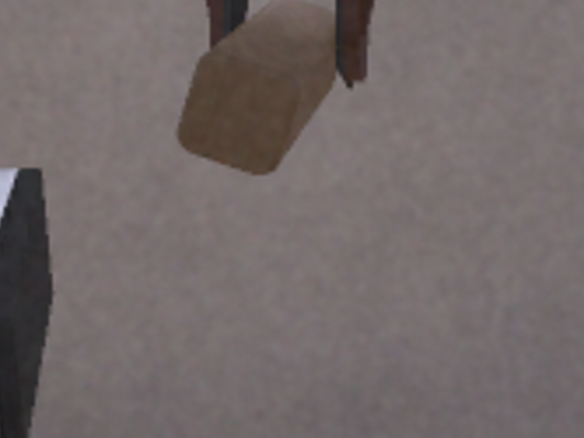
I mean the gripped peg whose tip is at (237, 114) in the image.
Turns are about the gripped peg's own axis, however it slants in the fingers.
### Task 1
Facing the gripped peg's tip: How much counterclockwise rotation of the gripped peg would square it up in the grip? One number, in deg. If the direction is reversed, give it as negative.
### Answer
20

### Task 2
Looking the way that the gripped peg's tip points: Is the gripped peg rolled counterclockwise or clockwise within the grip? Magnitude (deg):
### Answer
counterclockwise, 20°

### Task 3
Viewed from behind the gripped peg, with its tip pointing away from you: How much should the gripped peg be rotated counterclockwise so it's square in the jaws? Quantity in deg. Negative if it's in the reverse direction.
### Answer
-20
